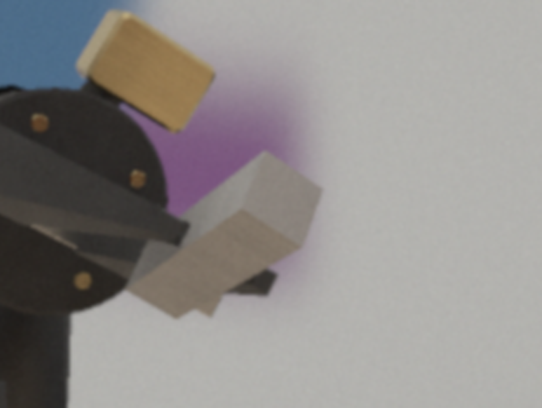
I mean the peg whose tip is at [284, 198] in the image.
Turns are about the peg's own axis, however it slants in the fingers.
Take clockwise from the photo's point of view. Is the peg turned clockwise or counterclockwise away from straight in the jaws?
Clockwise
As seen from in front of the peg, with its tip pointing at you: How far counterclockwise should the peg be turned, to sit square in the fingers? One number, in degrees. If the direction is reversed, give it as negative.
6
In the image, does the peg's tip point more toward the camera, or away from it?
Toward
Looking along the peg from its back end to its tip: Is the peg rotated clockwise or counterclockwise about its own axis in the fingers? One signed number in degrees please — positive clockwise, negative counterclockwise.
-6
